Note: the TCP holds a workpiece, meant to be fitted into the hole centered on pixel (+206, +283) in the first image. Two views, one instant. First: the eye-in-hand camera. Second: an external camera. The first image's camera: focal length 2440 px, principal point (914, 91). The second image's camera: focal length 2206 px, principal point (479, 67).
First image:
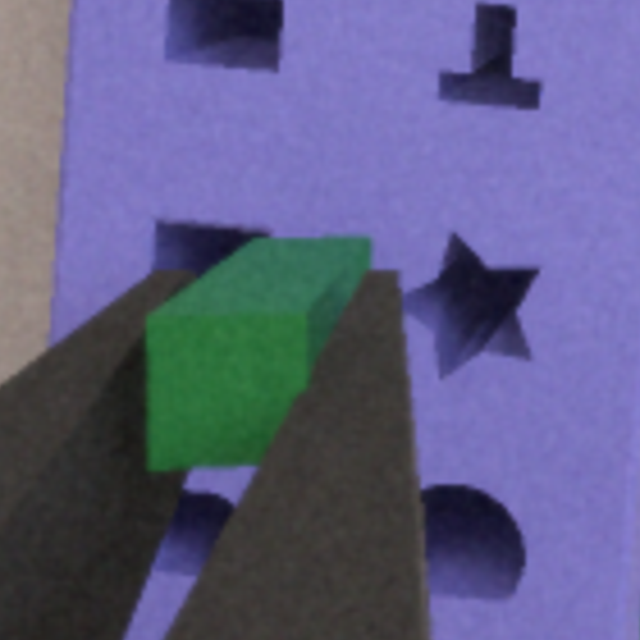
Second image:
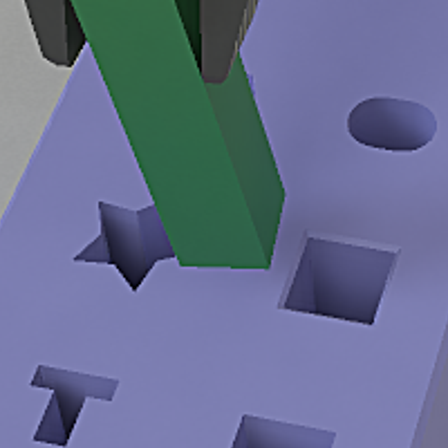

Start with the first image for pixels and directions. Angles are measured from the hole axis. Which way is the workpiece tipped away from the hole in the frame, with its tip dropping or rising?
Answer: dropping

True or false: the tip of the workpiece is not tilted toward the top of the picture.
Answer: True

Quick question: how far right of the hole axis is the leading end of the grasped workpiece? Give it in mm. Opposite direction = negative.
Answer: +12

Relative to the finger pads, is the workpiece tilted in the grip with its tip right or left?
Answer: left

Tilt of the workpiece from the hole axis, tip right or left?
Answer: left

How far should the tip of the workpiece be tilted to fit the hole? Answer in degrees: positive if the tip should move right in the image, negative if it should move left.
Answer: +6°

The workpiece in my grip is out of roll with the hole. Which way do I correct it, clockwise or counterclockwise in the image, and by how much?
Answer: Clockwise, by 6°.

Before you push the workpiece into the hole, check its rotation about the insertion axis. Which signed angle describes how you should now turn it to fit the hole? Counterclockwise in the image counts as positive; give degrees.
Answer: -6°
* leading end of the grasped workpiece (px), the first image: (315, 293)
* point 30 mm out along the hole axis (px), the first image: (113, 351)
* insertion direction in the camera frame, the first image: [-0.03, -0.11, 0.99]
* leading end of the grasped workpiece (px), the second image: (233, 229)
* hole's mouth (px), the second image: (339, 277)
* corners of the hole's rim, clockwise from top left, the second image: (308, 233), (395, 249), (372, 321), (282, 305)
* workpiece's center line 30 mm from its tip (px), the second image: (173, 66)
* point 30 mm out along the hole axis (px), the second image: (325, 107)
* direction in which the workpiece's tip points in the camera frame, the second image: [0.12, 0.63, 0.77]
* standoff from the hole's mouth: 8 mm
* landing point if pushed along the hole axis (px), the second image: (239, 270)
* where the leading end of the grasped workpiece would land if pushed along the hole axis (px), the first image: (332, 278)
